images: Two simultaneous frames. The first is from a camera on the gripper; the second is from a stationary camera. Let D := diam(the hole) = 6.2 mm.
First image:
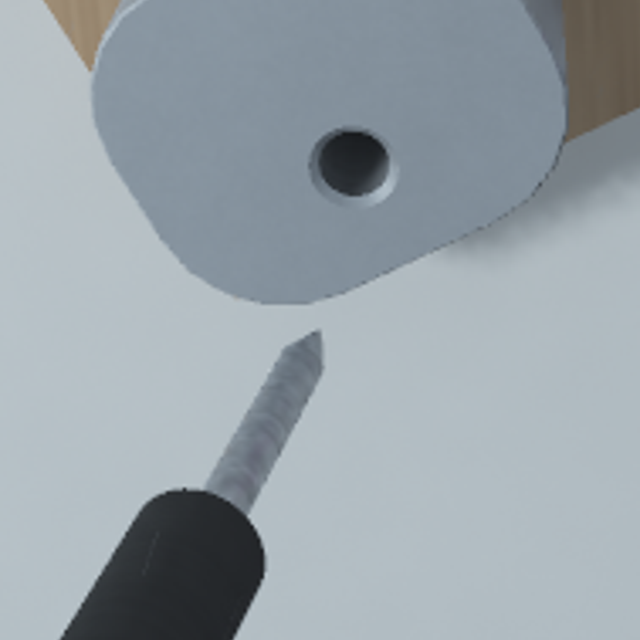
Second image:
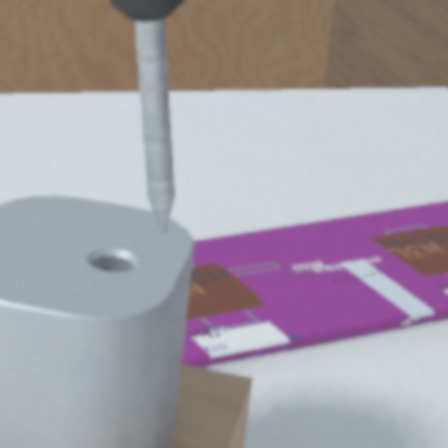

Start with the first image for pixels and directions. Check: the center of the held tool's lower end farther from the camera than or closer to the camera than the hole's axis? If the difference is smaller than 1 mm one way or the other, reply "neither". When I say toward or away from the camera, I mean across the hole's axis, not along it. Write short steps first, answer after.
The first image: tip at [318, 332], hole at [353, 167]
The second image: tip at [163, 232], hole at [113, 260]
Let g be the gap along the axis, d the offset away from the first image's camera, and s the offset to the right in the first image
s ≈ -0.7 mm
In the first image it looks 14.1 mm out along the axis: 0.43 g + 0.9 d = 14.1
In the second image it looks 4.4 mm out along the axis: 0.9 g - 0.33 d + 0.28 s = 4.4
Solving: g = 9.2 mm, d = 11.3 mm
So: farther
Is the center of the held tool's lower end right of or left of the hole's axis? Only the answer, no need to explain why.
left
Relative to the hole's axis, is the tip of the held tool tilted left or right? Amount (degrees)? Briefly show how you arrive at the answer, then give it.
Tip at [318, 332]
30 mm back along its center line: [215, 518]
If it were straight, that would be at [284, 543]
The difference has a component of 71.4 px left
At about 14.1 px/mm, that's 71.4 / 14.1 = 5.1 mm
Its back end leans asin(5.1 / 30) = 10° that way, so its tip points right
So: right, 10°
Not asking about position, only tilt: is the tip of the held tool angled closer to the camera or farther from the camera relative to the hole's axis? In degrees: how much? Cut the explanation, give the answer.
farther, 1°
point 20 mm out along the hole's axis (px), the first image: [336, 277]
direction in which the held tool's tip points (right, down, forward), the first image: [0.29, -0.28, 0.91]
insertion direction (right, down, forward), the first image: [0.13, -0.33, 0.93]
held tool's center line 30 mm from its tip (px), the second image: [150, 30]
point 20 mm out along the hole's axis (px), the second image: [123, 132]
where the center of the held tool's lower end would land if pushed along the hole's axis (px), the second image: [158, 292]
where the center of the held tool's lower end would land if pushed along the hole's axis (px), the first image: [327, 280]
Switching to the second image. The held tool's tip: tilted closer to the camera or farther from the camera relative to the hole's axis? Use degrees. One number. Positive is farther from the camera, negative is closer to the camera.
5
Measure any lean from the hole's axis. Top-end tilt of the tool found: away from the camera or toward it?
The top end is tilted 5° toward the camera.
